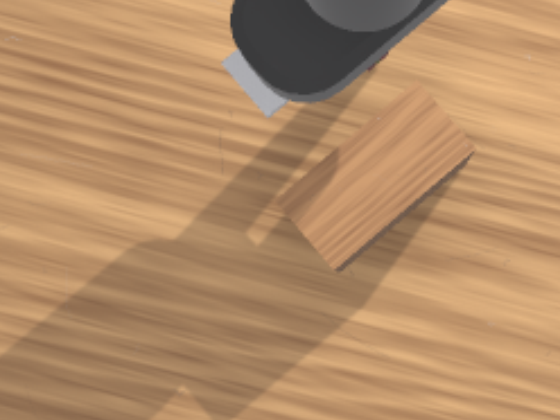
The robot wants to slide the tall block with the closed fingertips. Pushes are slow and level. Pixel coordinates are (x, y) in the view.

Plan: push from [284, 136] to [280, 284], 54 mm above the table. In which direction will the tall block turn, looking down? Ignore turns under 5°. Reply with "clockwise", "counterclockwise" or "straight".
counterclockwise
